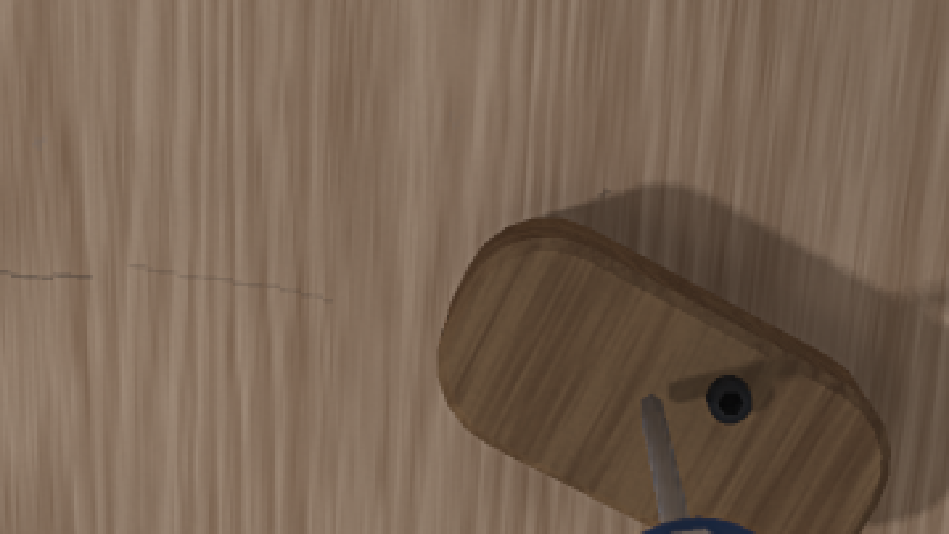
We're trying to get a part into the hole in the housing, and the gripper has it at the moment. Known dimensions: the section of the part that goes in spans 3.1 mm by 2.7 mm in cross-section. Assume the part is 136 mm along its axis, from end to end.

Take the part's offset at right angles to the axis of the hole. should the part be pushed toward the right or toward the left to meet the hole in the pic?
toward the right
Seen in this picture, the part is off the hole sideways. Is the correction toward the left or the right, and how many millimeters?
Toward the right, 11 mm
